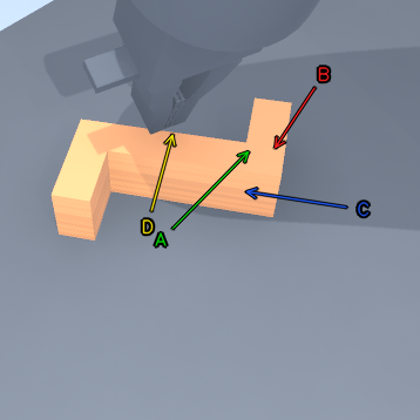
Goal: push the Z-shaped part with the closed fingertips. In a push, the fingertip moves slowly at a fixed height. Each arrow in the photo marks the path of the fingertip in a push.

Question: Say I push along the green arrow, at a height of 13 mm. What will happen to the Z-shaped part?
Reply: It slides, and turns counterclockwise by about 30° (seen from above).
